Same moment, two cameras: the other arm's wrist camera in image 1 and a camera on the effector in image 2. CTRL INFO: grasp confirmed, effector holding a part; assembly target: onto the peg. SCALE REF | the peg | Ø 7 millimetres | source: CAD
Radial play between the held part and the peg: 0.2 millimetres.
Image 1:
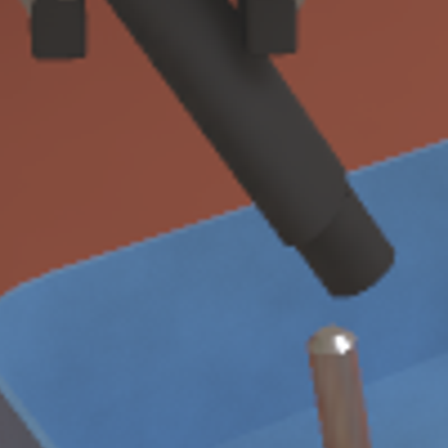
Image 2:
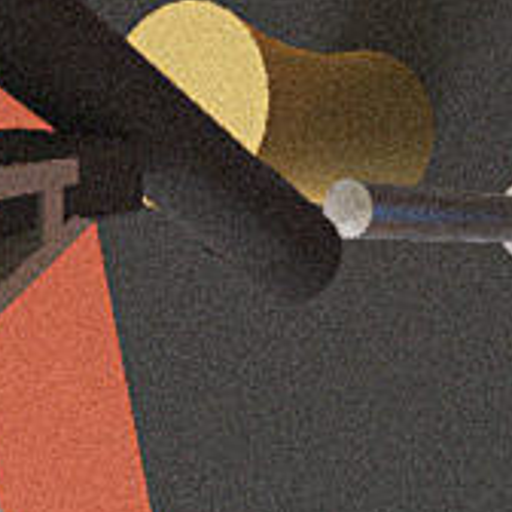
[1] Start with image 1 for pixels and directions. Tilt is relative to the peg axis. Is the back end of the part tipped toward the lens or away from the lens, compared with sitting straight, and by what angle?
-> Toward the lens, 2°
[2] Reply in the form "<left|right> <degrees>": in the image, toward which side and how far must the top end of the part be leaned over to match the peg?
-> right 23
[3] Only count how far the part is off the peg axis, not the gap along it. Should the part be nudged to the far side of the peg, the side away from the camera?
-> No
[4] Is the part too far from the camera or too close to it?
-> Too far from the camera, by 0.9 mm.
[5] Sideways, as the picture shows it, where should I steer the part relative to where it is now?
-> Further left
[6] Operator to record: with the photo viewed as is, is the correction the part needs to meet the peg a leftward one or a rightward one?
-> Leftward
